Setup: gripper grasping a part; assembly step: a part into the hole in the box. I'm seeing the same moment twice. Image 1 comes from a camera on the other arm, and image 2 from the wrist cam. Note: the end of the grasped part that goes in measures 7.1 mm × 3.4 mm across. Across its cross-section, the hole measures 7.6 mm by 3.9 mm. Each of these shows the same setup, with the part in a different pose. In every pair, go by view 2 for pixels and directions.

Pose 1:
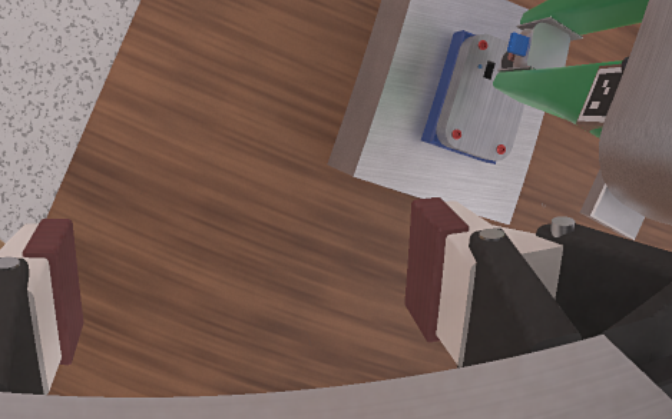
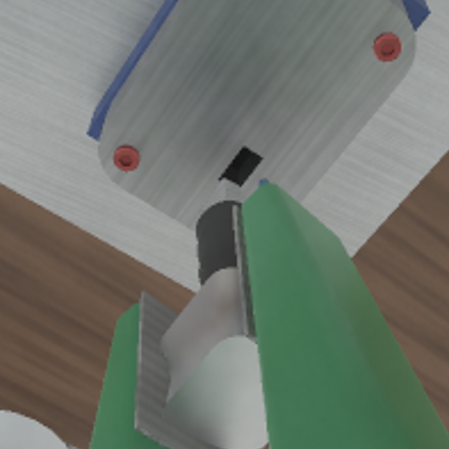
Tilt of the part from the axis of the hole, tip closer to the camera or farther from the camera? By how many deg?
4° closer

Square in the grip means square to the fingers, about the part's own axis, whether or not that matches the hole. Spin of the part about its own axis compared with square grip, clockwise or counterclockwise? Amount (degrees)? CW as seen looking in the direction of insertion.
10° counterclockwise

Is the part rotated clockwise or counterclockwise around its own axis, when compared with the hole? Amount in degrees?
1° counterclockwise

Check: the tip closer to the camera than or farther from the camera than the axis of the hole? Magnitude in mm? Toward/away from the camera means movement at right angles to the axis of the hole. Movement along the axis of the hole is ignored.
1.2 mm farther
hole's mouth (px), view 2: (240,169)
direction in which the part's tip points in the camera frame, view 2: [-0.12, -0.66, 0.74]

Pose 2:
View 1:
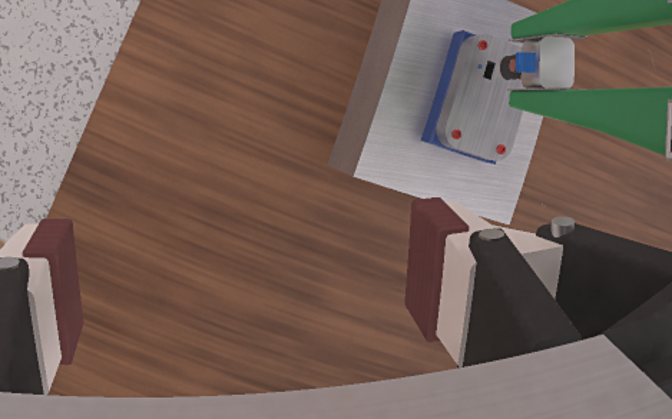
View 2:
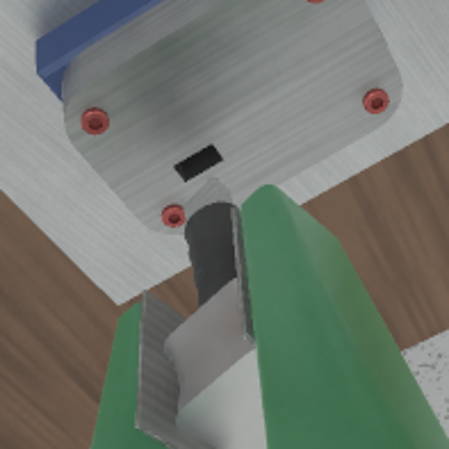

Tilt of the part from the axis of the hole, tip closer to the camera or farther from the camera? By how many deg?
1° farther

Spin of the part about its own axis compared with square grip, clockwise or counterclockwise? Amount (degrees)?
0°

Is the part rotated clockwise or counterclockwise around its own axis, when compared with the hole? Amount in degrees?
16° counterclockwise

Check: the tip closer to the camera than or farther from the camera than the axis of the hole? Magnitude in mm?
0.1 mm farther
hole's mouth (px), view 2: (198,163)
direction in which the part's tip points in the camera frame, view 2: [-0.22, -0.69, 0.69]

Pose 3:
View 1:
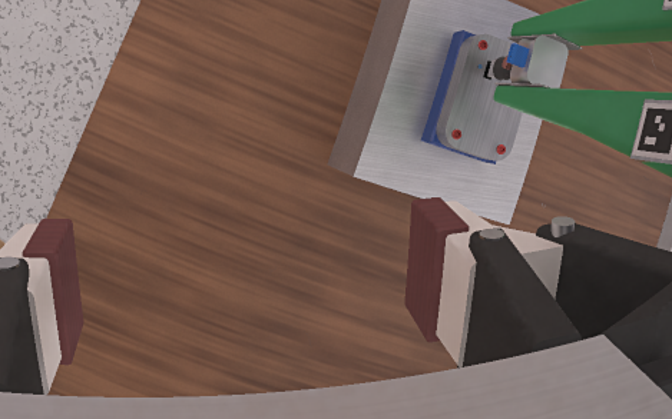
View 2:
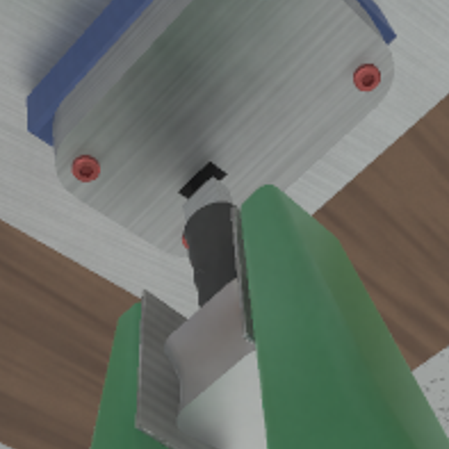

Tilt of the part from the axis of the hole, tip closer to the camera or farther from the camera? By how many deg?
0°

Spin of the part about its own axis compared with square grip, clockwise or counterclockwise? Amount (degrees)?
0°

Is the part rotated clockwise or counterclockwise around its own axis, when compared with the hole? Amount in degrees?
0°

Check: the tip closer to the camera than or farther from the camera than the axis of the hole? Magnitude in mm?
0.1 mm farther
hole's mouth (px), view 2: (202,183)
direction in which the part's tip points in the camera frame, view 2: [-0.22, -0.69, 0.69]
